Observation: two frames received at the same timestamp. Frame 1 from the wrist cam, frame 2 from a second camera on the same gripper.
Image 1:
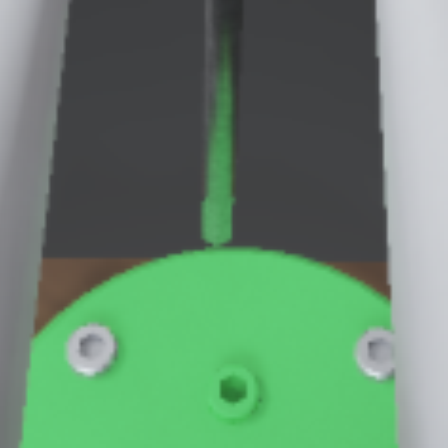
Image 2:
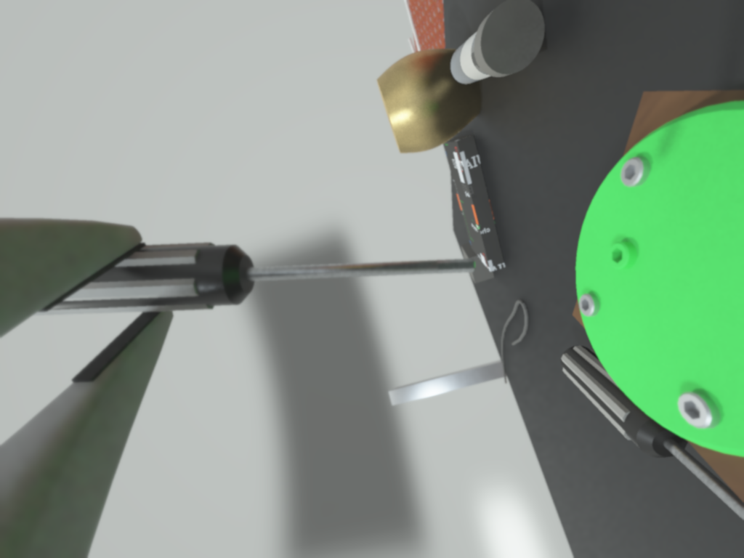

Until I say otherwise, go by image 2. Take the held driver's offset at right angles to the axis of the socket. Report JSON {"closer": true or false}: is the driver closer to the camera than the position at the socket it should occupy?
{"closer": false}
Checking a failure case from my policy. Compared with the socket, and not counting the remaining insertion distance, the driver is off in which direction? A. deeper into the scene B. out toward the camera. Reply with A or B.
A
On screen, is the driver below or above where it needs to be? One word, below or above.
below
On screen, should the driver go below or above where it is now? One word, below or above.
above
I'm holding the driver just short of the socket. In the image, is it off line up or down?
down
